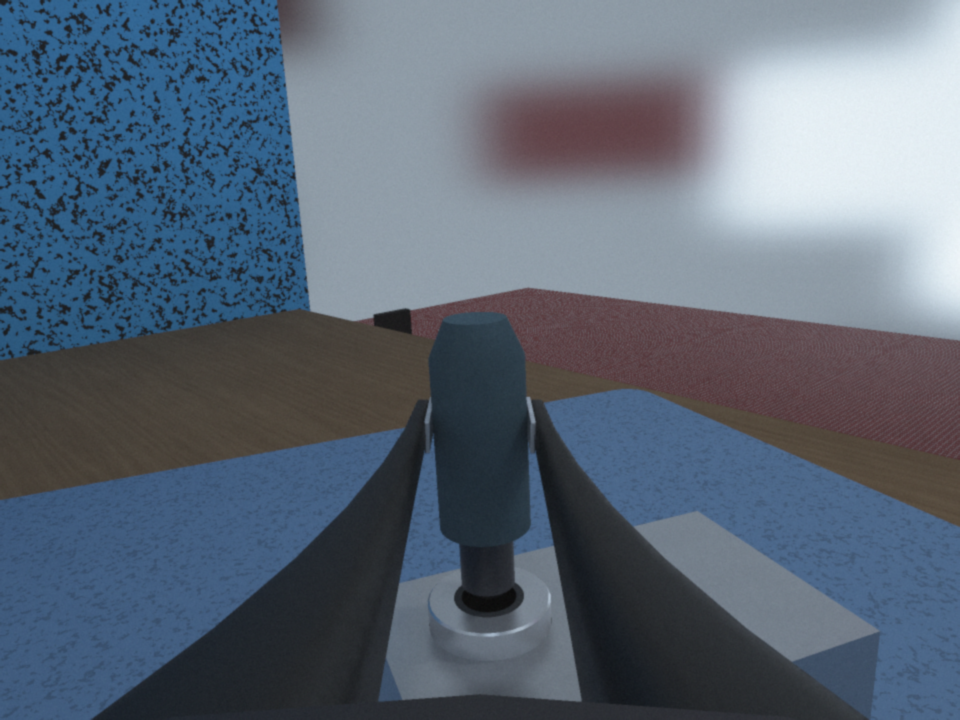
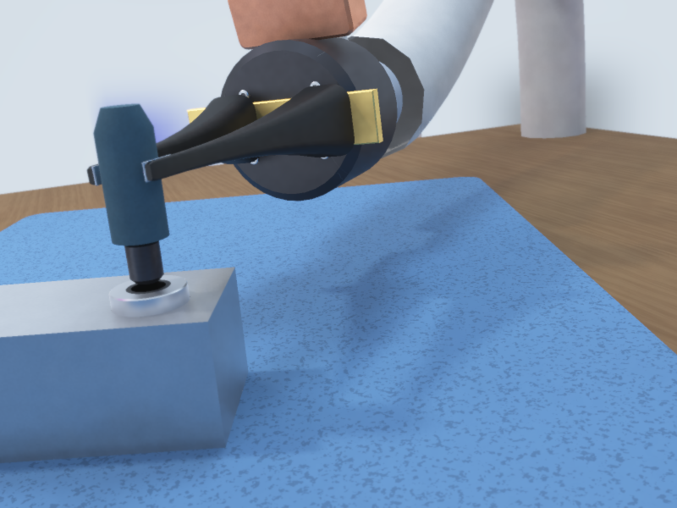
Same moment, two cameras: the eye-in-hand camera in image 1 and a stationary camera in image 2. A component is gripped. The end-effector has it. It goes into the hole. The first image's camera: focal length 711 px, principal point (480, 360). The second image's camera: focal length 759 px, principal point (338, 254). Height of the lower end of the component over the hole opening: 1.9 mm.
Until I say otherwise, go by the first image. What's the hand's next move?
It's lined up and straight, so guide it straight in.
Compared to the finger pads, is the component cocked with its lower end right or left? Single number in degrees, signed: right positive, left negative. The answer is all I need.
3
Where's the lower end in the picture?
(488, 587)
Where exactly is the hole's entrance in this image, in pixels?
(489, 596)
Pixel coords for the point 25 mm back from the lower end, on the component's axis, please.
(482, 470)
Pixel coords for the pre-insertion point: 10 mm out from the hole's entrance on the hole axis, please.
(486, 550)
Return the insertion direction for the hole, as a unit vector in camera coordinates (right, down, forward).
[0.05, 0.97, 0.25]
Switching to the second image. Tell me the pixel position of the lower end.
(147, 280)
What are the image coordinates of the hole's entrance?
(148, 286)
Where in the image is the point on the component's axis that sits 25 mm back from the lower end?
(135, 203)
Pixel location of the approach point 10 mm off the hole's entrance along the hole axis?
(143, 256)
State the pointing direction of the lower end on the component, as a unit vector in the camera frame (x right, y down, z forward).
[0.08, 0.96, 0.27]
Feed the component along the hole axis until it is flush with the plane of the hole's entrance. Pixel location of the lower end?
(148, 286)
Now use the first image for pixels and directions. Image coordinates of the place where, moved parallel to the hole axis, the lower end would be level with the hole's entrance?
(489, 596)
